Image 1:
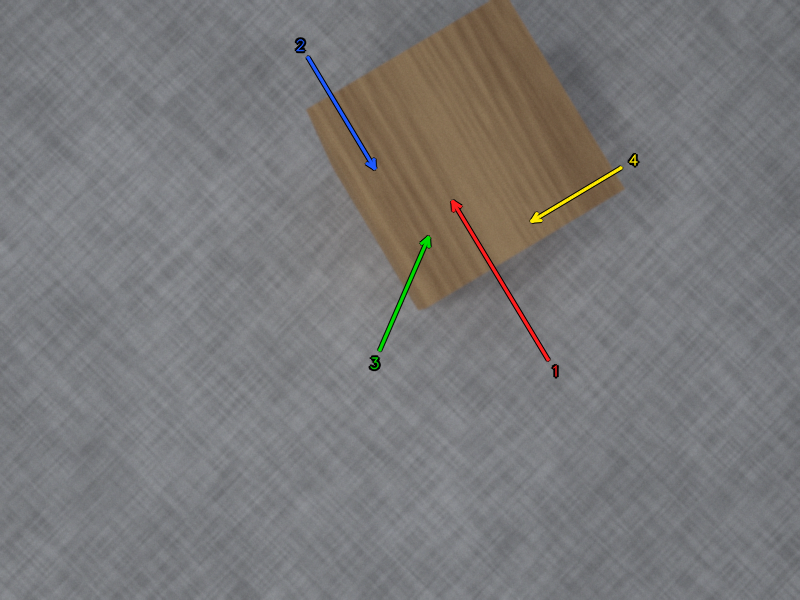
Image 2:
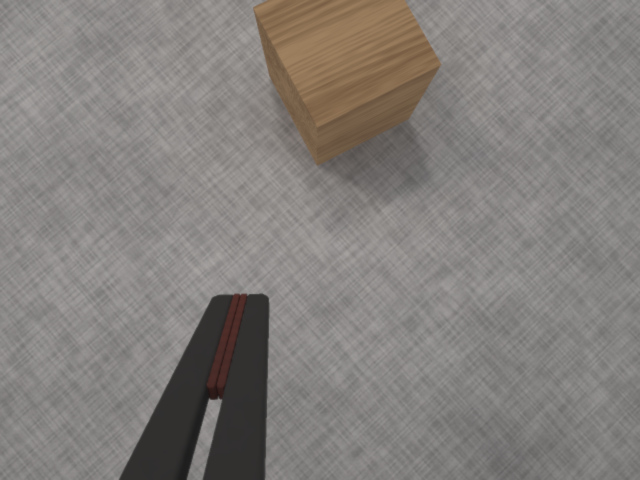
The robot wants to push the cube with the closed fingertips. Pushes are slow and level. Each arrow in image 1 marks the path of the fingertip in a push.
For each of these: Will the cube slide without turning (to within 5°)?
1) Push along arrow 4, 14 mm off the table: No.
